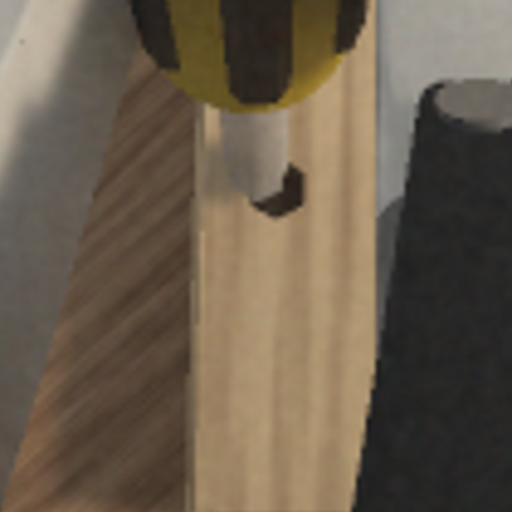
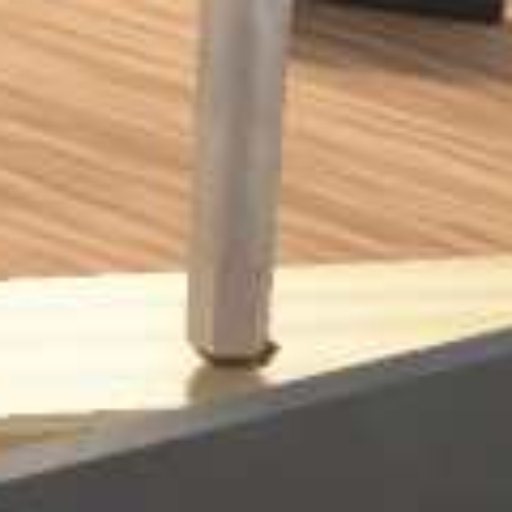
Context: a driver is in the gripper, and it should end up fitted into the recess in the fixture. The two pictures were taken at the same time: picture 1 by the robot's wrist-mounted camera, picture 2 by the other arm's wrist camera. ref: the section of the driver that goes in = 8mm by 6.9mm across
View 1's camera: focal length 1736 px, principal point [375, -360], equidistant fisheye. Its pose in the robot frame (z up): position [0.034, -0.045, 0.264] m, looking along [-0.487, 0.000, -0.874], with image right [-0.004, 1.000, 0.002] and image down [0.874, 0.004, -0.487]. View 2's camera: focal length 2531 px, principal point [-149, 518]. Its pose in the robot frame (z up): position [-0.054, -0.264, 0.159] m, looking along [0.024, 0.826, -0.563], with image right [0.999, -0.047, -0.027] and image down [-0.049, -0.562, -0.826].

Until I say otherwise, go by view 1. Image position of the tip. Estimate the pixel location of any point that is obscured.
[257, 174]

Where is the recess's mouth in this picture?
[276, 188]

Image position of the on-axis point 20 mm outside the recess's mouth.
[267, 156]

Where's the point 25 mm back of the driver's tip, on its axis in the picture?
[255, 131]

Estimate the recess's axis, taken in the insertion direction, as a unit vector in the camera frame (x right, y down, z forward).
[0.00, 0.49, 0.87]

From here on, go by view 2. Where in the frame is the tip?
[226, 343]

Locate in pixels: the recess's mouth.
[236, 348]

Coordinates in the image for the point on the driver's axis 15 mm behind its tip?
[234, 196]

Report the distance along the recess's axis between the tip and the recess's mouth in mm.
2.1 mm

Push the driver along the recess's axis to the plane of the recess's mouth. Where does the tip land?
[225, 361]

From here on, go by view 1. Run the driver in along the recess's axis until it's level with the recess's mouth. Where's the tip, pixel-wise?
[258, 177]

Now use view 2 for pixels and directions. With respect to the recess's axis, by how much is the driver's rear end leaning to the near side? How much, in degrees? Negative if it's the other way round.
-3

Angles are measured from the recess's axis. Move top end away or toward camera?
toward

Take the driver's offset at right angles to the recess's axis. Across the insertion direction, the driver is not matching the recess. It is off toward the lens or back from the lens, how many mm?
Toward the lens, 2.6 mm.

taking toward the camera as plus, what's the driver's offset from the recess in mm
+2.6 mm

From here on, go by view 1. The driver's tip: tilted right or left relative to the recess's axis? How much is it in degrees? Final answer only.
3° left

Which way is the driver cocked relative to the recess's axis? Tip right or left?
Left

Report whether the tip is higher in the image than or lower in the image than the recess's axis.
Higher
